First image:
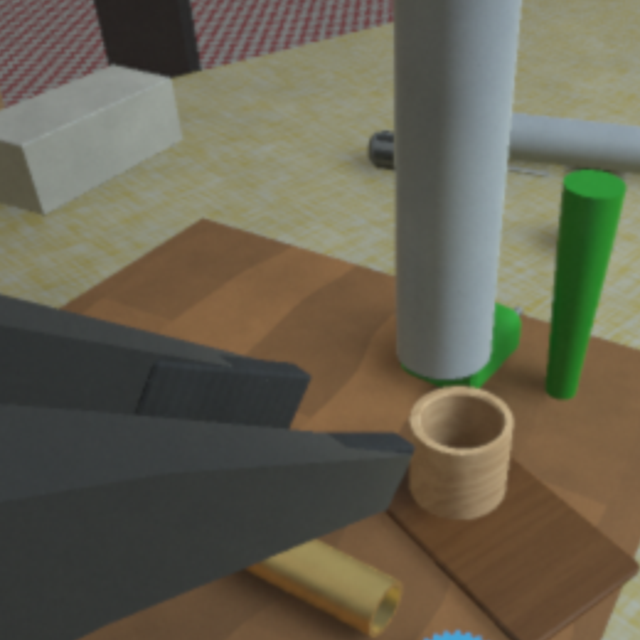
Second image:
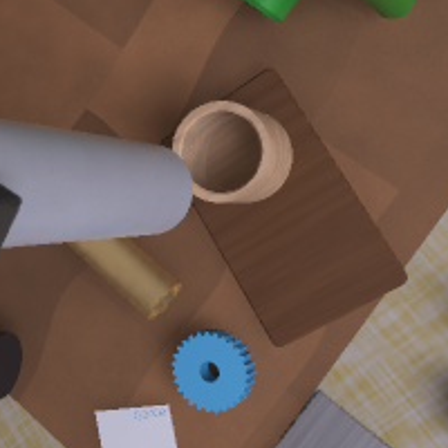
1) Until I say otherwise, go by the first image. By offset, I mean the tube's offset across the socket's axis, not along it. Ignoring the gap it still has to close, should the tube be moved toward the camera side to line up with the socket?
No
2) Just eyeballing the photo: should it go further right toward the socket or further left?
It should go further right.
